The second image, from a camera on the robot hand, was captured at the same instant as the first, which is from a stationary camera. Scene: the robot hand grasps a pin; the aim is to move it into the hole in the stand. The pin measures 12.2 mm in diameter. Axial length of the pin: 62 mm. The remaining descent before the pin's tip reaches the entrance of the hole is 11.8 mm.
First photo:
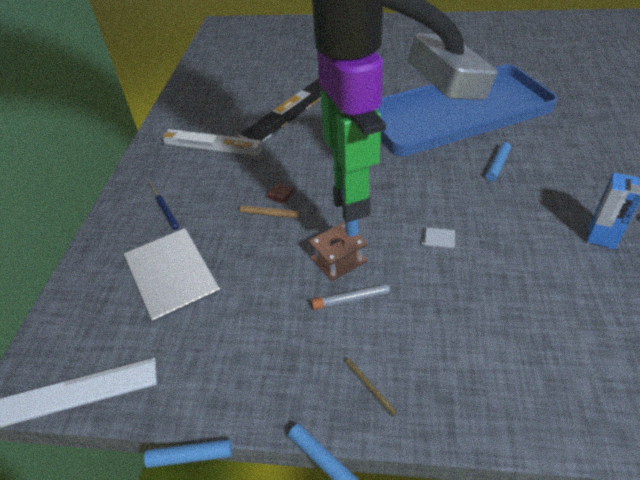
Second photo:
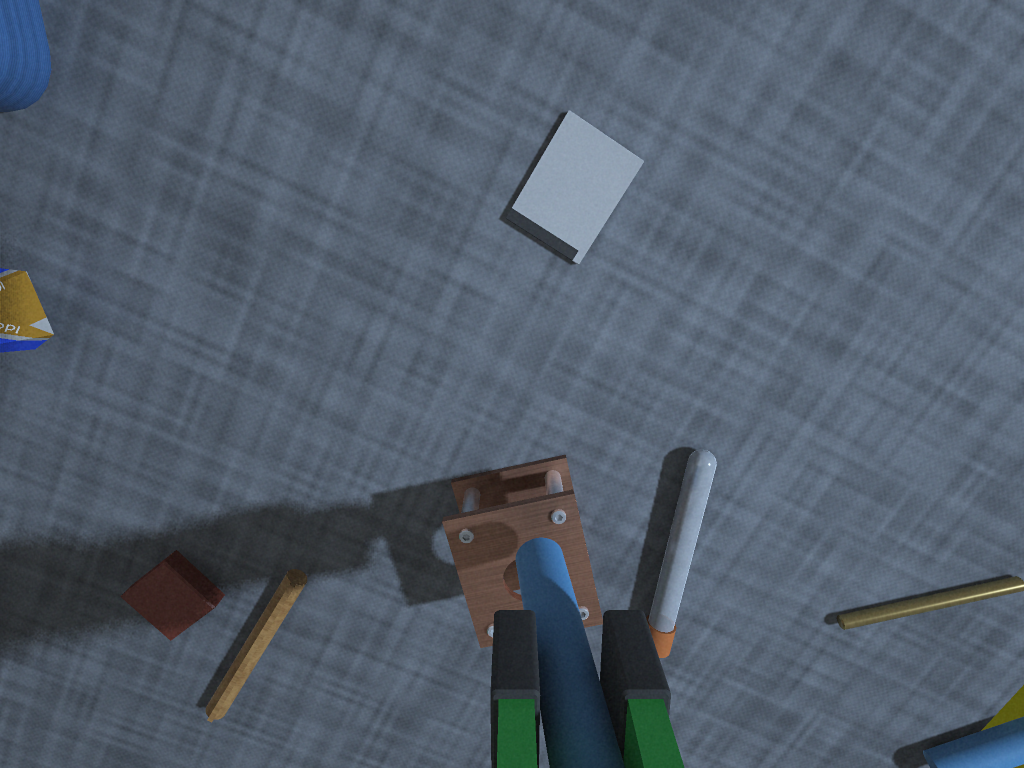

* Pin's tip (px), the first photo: (351, 231)
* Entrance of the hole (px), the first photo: (336, 243)
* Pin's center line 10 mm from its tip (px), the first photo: (351, 224)
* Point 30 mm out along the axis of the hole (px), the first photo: (335, 220)
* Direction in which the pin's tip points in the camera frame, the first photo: [0.09, 0.60, 0.79]
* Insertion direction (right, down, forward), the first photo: [0.06, 0.69, 0.72]
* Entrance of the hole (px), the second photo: (529, 579)
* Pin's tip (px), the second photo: (539, 557)
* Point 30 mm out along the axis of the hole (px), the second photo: (532, 658)
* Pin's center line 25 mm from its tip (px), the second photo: (555, 631)
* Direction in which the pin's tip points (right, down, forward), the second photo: [-0.10, -0.35, 0.93]
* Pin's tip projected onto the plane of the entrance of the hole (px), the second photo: (537, 533)
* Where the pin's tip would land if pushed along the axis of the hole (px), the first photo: (352, 240)

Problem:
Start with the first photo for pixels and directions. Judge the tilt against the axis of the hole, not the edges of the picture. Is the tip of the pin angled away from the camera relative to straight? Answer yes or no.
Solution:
yes

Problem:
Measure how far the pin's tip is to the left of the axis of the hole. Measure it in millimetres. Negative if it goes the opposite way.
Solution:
-14.5

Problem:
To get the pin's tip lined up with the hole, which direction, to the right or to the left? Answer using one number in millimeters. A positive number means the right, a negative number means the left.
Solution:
-14.5

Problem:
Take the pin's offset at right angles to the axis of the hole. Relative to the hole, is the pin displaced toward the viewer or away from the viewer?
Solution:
Away from the viewer

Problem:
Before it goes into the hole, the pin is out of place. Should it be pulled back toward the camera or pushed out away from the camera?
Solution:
Pulled back

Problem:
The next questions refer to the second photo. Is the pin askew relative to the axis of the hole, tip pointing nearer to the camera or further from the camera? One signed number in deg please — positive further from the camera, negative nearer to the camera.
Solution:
-4
